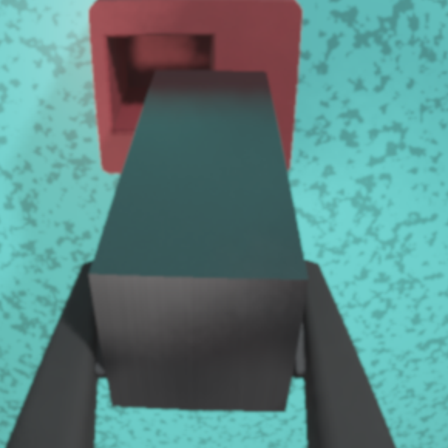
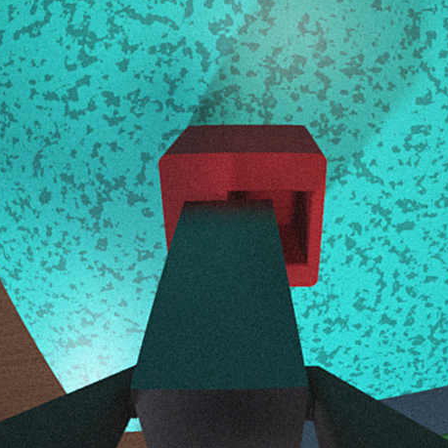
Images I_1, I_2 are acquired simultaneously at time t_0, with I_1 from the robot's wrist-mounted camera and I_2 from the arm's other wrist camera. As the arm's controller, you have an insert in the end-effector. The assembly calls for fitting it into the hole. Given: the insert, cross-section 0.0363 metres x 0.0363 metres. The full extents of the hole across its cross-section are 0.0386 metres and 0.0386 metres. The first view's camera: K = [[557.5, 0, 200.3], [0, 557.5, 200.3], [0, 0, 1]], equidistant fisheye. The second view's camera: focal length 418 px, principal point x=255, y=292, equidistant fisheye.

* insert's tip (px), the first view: x=210, y=120
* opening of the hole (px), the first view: x=160, y=85
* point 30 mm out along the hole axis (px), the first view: x=154, y=118
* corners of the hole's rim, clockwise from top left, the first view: x=105, y=37, x=212, y=35, x=211, y=132, x=112, y=132
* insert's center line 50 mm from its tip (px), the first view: x=206, y=197
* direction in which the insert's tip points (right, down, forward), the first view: [0.04, -0.53, 0.85]
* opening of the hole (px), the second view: x=270, y=229
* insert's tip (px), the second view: x=229, y=239
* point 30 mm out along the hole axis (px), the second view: x=272, y=258
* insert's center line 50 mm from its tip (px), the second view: x=226, y=306
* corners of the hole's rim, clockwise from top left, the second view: x=228, y=191, x=312, y=191, x=307, y=264, x=231, y=264
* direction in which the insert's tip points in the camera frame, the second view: [-0.04, -0.55, 0.83]
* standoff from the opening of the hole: 21 mm
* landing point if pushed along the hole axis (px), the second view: x=231, y=220
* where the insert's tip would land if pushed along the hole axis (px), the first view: x=209, y=97
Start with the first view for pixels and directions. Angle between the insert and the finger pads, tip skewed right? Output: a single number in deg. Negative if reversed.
2
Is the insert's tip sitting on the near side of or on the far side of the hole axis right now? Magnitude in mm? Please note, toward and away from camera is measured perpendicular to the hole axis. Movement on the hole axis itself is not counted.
far side, 3 mm
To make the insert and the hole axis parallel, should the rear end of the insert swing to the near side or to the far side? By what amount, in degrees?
0 degrees
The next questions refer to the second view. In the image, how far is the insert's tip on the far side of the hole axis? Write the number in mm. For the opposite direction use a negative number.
-4
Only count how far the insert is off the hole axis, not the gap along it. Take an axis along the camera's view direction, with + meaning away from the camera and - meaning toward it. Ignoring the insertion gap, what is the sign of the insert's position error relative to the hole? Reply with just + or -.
-
